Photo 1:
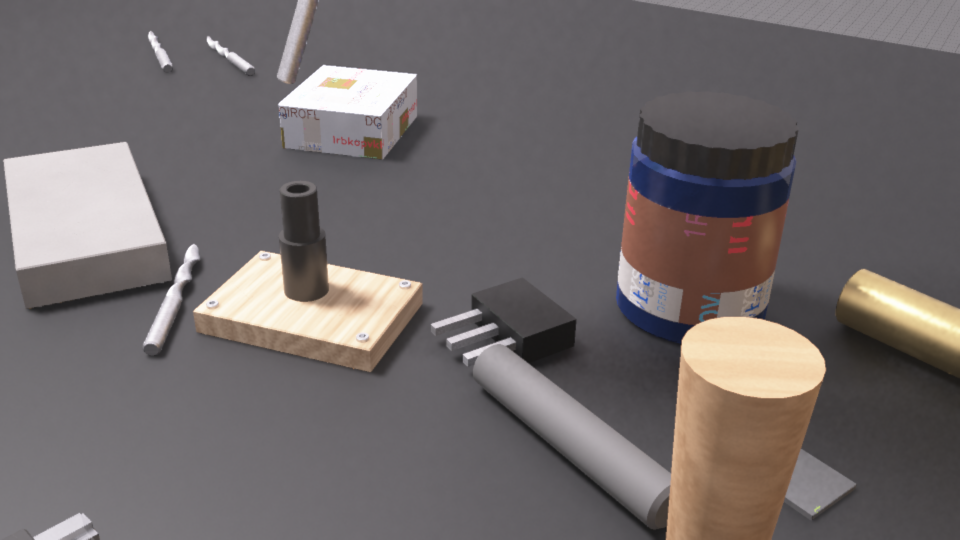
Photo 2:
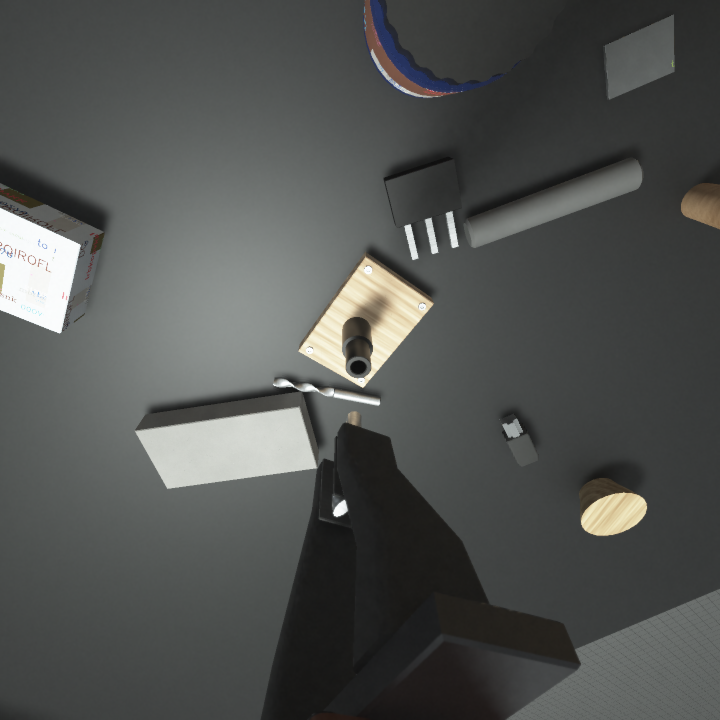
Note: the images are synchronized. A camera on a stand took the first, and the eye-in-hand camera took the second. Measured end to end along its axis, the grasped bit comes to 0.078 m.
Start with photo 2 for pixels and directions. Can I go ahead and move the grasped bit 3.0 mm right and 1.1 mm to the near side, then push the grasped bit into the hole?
No. Swing the grasped bit's tail end 2.6° right and 20.4° to the far side, pivoting on its leading end. Then make that move, and guide it straight in.
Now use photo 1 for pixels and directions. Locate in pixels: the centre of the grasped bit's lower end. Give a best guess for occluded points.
(285, 81)
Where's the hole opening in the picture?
(298, 188)
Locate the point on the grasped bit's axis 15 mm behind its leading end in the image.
(296, 42)
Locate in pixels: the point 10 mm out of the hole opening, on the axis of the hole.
(296, 164)
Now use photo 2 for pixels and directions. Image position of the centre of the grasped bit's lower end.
(354, 418)
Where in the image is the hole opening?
(358, 367)
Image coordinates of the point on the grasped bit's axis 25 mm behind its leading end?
(352, 437)
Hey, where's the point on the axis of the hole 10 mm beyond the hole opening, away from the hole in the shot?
(359, 377)
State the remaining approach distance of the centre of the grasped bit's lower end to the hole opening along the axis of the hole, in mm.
42.1 mm
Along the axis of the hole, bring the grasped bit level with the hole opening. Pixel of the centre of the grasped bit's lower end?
(353, 369)
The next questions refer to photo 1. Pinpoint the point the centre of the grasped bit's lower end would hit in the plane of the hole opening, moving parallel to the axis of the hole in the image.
(294, 185)
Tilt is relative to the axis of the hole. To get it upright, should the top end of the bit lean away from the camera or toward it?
toward
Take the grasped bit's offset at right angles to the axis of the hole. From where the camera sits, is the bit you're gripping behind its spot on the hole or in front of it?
Behind
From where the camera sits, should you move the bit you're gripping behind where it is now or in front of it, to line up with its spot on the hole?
In front
